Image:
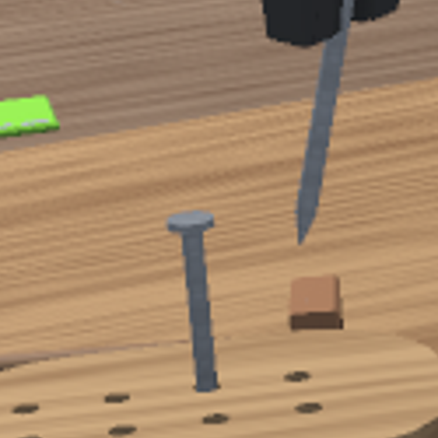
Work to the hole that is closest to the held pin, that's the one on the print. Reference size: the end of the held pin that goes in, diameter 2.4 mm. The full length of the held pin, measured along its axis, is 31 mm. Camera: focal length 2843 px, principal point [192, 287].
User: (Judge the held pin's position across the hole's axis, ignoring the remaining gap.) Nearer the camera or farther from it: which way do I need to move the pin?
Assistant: Farther from it.
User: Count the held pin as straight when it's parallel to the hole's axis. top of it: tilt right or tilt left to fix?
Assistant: left
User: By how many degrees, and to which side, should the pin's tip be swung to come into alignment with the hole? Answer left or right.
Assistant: 14 degrees, right
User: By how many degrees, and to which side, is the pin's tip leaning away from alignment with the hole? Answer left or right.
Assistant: 14 degrees, left
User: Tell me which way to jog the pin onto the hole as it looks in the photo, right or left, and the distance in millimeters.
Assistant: Left, 1.6 millimeters
